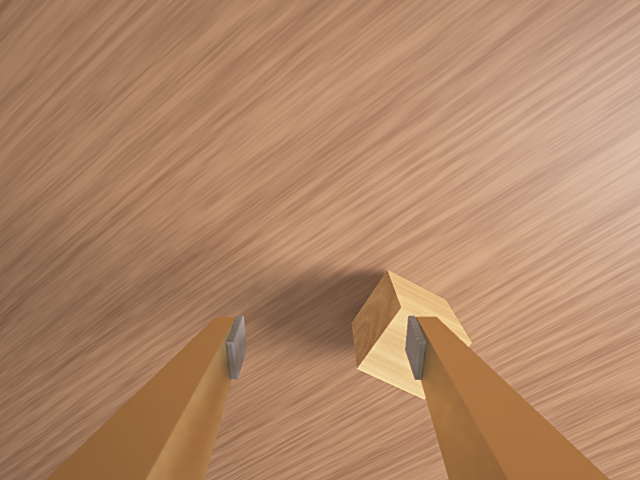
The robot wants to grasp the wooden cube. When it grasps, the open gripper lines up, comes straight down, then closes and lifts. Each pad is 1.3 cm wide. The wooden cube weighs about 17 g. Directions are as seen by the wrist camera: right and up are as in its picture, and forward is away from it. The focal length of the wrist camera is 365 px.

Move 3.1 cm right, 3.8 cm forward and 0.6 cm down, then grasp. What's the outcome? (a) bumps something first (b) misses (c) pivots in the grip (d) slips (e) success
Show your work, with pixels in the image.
Open fingertips: [336, 325] and [458, 324]
Their height above the table: 0.7 cm
Way in: clear.
The fingers overlap it by 2.3 cm from their tips.
Width at the pads: 3.9 cm
Once gripped, the pads press on it about 5° from head-on.
Weight: about 17 g
Center of mass: [405, 331], 0.3 cm horizontally from the middle of where it's gripped
The pads can hold that.
Answer: e

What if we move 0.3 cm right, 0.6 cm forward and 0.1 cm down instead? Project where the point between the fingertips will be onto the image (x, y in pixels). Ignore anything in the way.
[333, 332]

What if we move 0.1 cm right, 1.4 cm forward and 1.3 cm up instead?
[328, 286]

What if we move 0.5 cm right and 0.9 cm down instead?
[340, 359]

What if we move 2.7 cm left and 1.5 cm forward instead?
[249, 322]

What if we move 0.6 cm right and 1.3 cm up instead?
[343, 294]

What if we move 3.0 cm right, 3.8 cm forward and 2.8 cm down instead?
[394, 375]
